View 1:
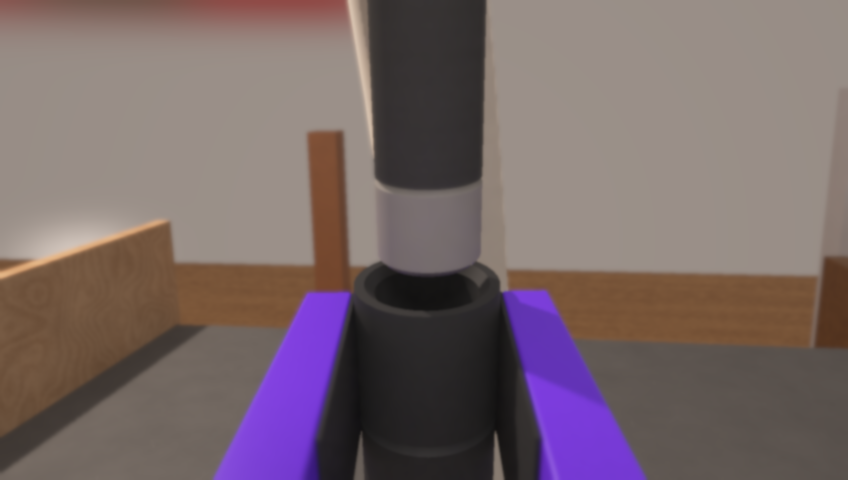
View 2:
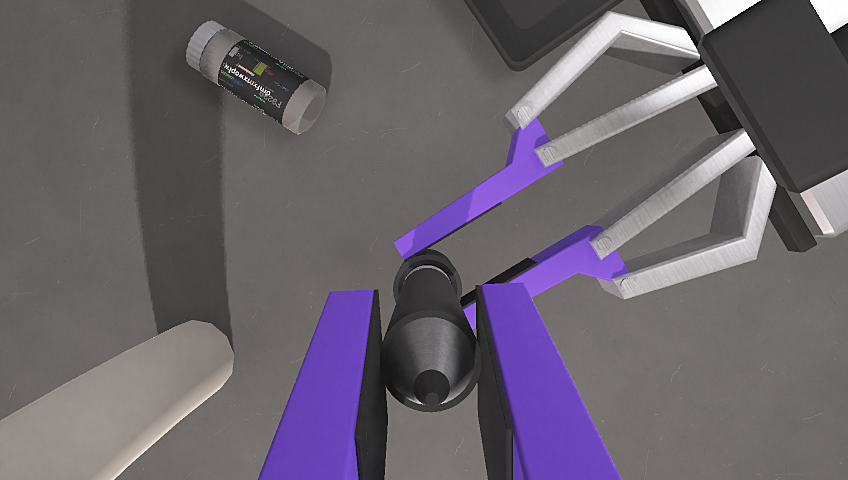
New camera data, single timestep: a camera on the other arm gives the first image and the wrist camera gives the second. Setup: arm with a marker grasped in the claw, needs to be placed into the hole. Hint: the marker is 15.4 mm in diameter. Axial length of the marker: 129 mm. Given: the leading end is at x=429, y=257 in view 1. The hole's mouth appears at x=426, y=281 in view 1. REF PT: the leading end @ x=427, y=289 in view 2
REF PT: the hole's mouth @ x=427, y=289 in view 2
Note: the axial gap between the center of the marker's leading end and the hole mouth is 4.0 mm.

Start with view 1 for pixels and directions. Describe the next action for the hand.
It's lined up and straight, so slide it straight in.
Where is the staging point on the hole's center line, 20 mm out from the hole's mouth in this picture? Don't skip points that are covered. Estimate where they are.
x=425, y=152
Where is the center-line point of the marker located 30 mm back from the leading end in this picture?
x=427, y=49
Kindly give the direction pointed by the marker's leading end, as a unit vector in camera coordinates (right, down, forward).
[0.01, 0.93, 0.37]
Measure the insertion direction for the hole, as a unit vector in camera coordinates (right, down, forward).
[0.01, 0.93, 0.37]
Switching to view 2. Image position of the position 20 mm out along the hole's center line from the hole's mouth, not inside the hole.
x=428, y=296
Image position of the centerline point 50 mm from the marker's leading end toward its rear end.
x=427, y=310
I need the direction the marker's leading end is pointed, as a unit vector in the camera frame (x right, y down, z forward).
[0.00, -0.02, 1.00]
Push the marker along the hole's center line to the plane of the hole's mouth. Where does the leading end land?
x=426, y=288
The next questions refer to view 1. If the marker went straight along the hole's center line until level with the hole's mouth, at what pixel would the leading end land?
x=429, y=281
